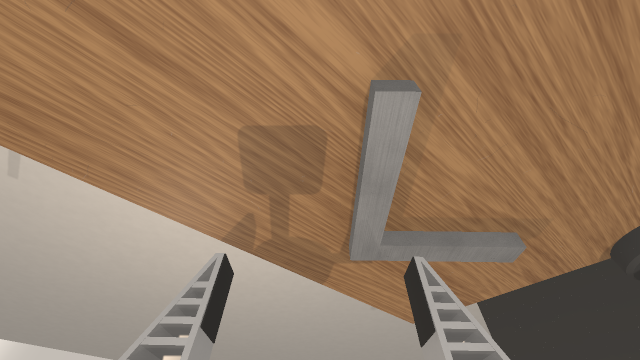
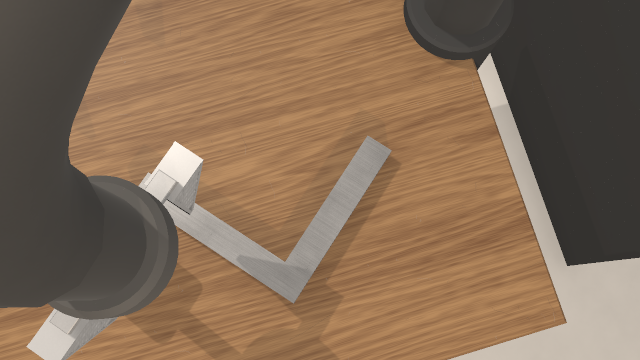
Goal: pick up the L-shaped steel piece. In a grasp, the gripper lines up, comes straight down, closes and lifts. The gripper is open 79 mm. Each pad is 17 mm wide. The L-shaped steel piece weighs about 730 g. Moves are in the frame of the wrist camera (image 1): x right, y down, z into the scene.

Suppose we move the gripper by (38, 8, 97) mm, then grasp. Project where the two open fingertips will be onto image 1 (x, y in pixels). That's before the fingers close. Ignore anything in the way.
(317, 234) and (414, 236)

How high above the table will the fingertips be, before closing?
11 mm

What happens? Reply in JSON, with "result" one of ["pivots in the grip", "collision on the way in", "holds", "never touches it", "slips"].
{"result": "collision on the way in"}

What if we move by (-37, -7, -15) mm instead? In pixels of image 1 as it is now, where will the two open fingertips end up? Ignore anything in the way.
(120, 258) and (324, 262)

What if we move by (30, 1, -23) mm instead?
(292, 286) and (513, 290)
